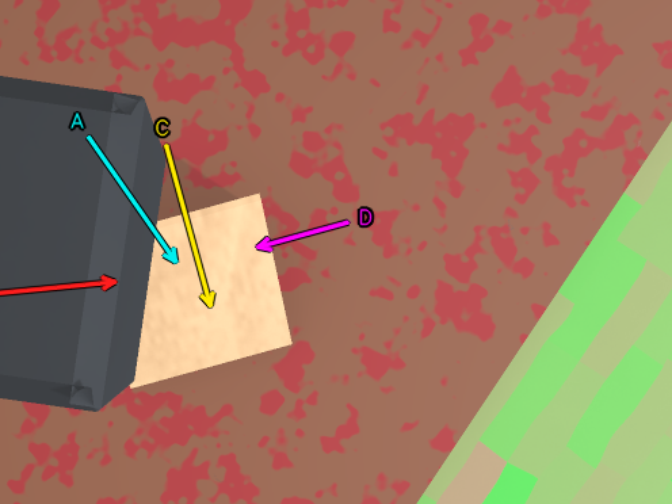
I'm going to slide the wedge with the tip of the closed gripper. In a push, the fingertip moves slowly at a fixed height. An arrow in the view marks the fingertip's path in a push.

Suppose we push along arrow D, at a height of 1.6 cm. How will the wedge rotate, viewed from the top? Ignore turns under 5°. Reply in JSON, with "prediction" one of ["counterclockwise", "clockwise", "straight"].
{"prediction": "straight"}
